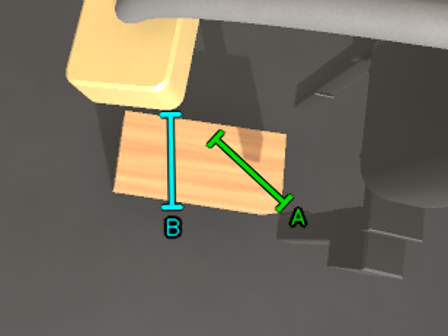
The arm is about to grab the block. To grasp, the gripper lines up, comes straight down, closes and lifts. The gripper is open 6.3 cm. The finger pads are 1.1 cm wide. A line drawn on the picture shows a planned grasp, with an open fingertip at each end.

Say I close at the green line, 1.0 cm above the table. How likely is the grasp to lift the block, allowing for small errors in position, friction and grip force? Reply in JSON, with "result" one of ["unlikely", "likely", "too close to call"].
{"result": "unlikely"}
